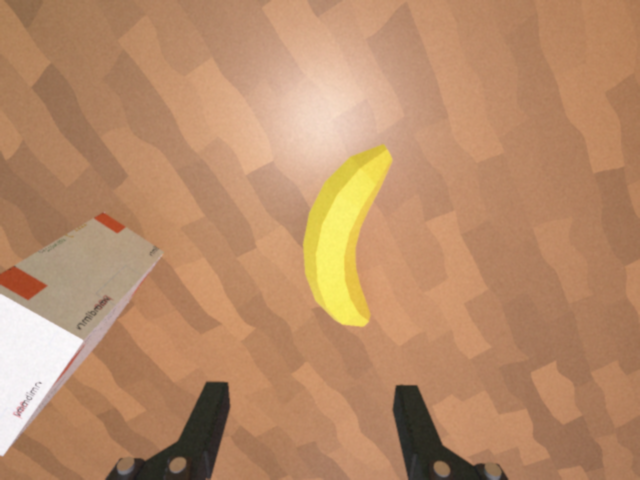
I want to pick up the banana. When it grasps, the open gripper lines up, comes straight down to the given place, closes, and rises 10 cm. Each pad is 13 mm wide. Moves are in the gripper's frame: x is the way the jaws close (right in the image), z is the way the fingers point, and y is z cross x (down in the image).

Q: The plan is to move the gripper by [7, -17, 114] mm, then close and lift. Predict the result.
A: It's held firmly, and lifts cleanly.

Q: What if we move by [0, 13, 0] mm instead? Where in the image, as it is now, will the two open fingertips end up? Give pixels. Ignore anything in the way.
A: [231, 419] and [390, 421]

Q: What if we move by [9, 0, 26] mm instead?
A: [262, 351] and [403, 353]
